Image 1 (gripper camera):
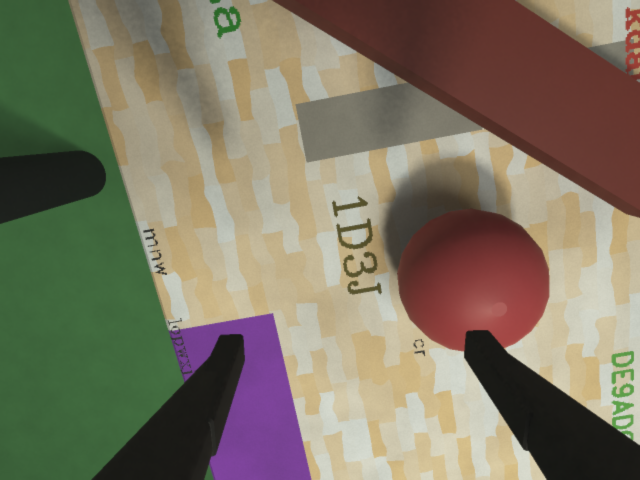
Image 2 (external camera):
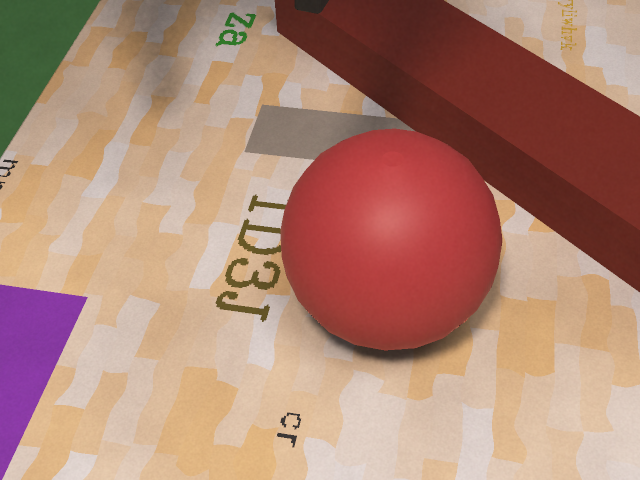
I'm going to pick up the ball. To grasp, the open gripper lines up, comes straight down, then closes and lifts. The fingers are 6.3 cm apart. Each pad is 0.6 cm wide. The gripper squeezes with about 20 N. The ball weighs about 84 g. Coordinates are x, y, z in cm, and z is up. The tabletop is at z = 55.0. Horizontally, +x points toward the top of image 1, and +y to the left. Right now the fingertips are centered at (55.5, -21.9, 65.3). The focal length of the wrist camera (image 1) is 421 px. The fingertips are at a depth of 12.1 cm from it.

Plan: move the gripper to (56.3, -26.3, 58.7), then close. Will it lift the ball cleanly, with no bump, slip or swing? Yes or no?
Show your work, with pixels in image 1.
Open fingertips: (369, 254) and (514, 252)
Their height above the table: 3.7 cm
Way in: a finger hits the ball at (537, 276).
Answer: No

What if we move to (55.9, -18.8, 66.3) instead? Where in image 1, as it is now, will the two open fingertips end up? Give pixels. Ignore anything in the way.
(118, 353) and (359, 349)

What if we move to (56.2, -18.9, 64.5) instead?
(144, 313) and (354, 310)

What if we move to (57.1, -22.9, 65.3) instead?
(276, 295) and (503, 292)

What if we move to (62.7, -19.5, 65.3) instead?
(130, 79) and (390, 75)

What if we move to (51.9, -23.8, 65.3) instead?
(310, 454) and (514, 450)

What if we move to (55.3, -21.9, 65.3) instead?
(244, 354) and (463, 350)

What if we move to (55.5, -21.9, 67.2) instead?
(231, 387) and (490, 382)
